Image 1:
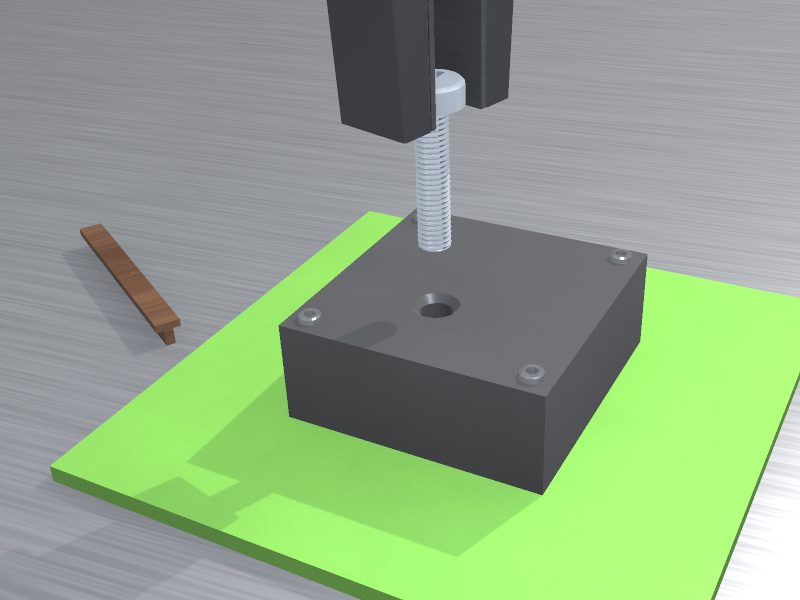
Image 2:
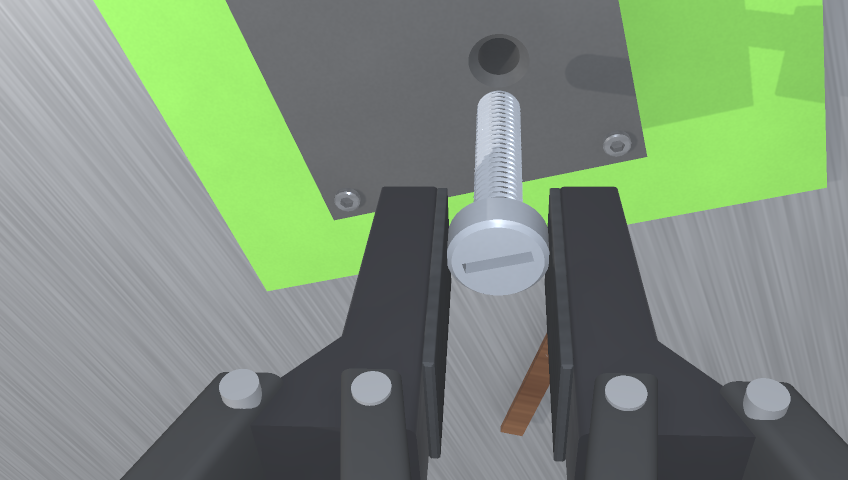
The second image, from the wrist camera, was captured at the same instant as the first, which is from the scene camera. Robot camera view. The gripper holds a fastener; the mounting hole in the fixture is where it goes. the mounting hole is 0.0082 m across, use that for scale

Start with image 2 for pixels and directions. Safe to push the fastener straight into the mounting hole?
Yes. It's lined up and straight, so slide it straight in.
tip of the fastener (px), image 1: (434, 245)
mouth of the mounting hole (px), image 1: (436, 305)
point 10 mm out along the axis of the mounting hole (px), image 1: (435, 269)
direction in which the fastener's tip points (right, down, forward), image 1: [0.04, 0.86, 0.51]
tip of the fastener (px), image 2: (498, 108)
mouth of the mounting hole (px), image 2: (498, 61)
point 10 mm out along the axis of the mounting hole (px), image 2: (498, 89)
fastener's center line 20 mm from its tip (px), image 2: (498, 175)
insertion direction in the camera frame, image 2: [0.07, -0.67, 0.74]
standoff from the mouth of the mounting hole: 17 mm
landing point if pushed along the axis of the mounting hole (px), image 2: (498, 60)
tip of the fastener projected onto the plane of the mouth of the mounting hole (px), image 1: (436, 305)
